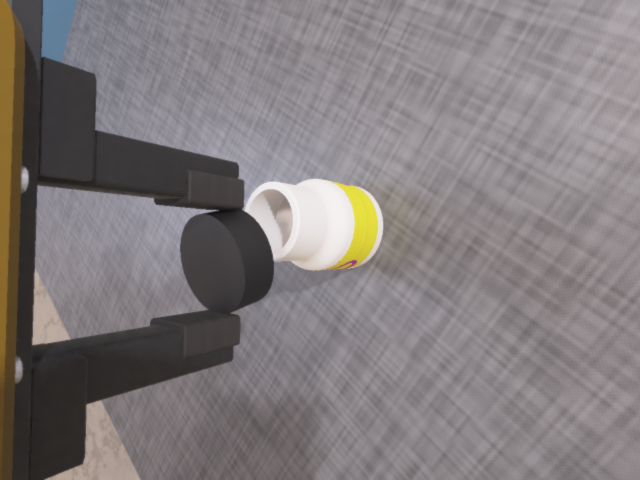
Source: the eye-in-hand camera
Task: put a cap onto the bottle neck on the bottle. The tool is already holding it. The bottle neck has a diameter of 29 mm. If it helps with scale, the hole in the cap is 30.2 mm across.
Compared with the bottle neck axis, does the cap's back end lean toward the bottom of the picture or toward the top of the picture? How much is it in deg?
13° down
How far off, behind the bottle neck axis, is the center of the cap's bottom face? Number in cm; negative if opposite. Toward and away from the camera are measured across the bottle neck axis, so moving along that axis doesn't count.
-0.1
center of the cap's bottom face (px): (240, 255)
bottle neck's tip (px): (268, 221)
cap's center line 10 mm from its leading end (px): (216, 263)
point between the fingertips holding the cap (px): (225, 261)
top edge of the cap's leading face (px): (232, 207)
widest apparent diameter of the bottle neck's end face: 77 px
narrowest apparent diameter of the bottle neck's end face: 54 px
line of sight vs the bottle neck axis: 46°
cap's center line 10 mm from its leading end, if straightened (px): (216, 256)
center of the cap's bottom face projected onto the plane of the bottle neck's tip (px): (269, 255)
